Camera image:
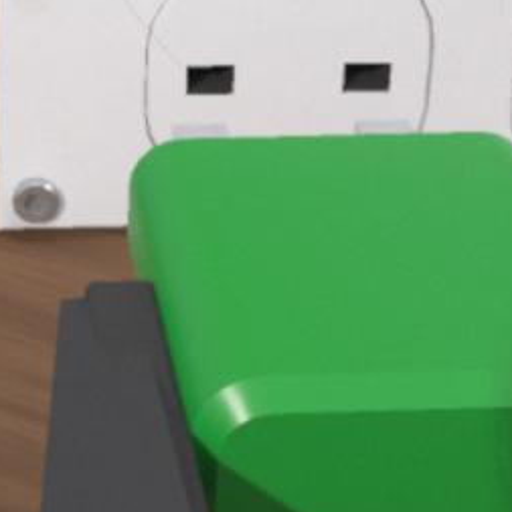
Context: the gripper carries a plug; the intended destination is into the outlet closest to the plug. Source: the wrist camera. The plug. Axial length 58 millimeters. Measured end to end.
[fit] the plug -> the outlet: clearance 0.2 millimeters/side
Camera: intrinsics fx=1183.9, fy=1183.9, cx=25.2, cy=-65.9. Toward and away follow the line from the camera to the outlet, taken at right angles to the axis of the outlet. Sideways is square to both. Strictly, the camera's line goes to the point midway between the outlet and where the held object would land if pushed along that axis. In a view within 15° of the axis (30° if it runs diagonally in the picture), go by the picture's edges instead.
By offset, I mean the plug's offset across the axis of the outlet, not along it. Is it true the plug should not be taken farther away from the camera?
No
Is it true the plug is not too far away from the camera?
Yes
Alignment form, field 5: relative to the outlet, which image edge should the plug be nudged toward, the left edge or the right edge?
Right edge
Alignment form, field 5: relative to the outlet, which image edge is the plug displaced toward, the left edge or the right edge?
Left edge
